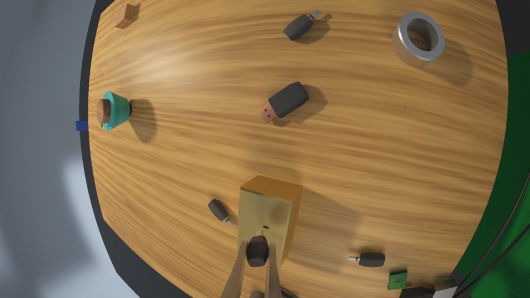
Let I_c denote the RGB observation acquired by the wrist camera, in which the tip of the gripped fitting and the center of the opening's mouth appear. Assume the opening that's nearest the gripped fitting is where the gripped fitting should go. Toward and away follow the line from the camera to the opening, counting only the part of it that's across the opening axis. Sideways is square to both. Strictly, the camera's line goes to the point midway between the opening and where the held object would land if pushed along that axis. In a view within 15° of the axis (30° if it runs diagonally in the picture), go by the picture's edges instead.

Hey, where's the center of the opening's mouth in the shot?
x=265, y=227
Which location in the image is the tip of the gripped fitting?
x=260, y=231
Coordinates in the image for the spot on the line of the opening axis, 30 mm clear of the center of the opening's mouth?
x=246, y=250
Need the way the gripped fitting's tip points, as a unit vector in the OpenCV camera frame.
[0.05, -0.20, 0.98]
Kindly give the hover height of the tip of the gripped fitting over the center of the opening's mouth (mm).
4.3
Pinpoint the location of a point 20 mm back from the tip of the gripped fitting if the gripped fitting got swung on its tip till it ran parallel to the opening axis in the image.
x=247, y=246
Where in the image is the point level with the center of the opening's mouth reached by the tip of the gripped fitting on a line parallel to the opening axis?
x=262, y=228
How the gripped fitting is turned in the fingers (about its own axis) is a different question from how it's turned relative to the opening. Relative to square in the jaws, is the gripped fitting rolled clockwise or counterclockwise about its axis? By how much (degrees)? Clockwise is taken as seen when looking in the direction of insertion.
Hard to tell from this view: somewhere between 8 degrees clockwise and 39 degrees counterclockwise. A closer look or another angle would help.
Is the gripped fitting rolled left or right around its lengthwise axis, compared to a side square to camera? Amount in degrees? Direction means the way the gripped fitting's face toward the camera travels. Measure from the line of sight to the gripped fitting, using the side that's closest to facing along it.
Can't tell exactly from this view: probably between 46 degrees left and 1 degree right. I'd look again from closer, or from another side.
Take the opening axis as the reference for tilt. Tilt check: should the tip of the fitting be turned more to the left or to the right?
right
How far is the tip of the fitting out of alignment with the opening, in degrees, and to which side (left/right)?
19 degrees, left
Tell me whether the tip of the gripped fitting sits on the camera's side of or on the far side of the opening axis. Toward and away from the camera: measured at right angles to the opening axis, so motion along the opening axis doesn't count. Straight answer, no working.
Far side
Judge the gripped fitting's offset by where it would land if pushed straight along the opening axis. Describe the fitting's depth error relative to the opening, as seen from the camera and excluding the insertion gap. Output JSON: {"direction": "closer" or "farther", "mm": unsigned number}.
{"direction": "farther", "mm": 2.9}
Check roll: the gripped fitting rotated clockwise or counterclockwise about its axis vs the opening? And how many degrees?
Unclear from this view: somewhere between 3 degrees counterclockwise and 50 degrees counterclockwise. I'd look again from closer, or from another side.
